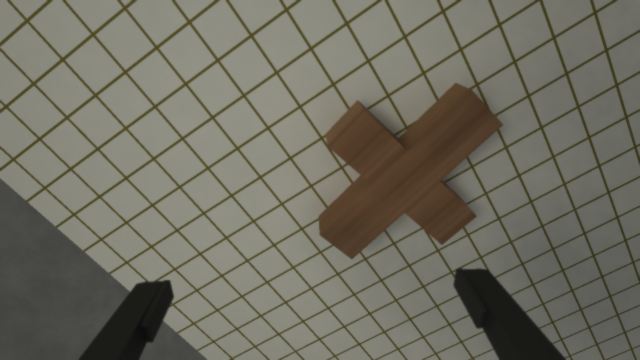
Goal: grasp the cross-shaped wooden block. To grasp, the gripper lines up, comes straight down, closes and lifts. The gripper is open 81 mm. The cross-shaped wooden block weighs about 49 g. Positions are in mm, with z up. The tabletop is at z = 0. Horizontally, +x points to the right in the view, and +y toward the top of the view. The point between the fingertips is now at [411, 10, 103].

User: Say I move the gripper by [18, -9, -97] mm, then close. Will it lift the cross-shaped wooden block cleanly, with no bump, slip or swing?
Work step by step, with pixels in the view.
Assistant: Open fingertips: [269, 177] and [419, 172]
Their height above the table: 6 mm
Way in: a finger hits the cross-shaped wooden block at [430, 177].
Answer: No.
